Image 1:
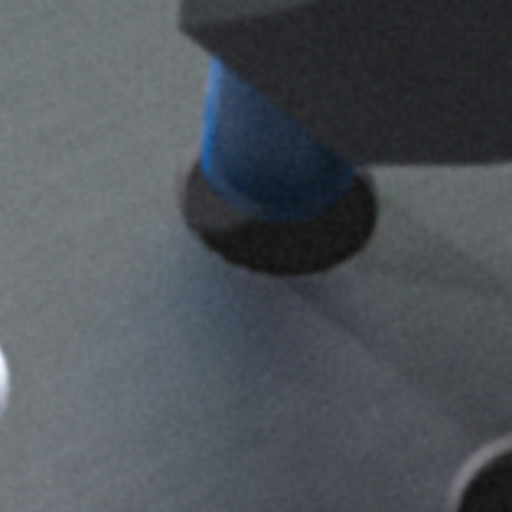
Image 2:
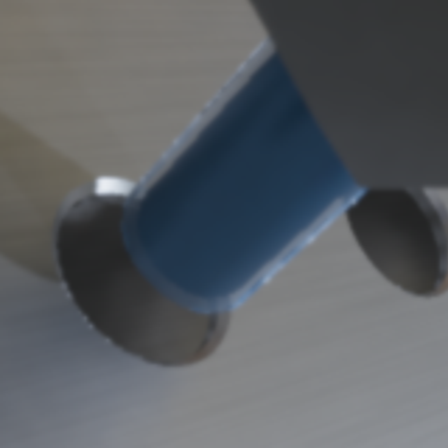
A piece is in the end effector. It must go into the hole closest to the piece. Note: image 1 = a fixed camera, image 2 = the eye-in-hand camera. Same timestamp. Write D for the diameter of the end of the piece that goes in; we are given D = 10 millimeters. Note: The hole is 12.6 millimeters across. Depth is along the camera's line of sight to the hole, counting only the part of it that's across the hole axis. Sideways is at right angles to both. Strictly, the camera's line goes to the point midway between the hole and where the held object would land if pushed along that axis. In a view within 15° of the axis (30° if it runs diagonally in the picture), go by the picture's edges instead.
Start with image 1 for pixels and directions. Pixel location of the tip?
[276, 161]

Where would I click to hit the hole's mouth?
[283, 193]

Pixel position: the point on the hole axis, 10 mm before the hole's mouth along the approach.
[297, 97]

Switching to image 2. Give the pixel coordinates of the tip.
[181, 254]

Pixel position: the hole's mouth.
[146, 273]

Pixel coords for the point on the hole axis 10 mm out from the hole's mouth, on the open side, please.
[225, 207]

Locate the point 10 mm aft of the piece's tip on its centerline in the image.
[265, 169]

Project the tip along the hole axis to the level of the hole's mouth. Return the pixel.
[155, 276]

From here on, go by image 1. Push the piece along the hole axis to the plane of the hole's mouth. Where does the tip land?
[272, 194]

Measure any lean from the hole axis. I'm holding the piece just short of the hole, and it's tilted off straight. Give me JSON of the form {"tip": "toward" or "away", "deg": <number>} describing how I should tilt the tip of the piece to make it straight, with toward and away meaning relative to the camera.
{"tip": "toward", "deg": 6.8}

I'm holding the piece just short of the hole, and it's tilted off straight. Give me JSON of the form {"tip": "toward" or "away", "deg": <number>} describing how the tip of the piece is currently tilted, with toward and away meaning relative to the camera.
{"tip": "away", "deg": 6.8}

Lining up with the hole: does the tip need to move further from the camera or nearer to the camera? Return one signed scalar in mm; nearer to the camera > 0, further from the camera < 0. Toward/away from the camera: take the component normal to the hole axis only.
-0.2

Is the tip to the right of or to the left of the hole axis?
Left
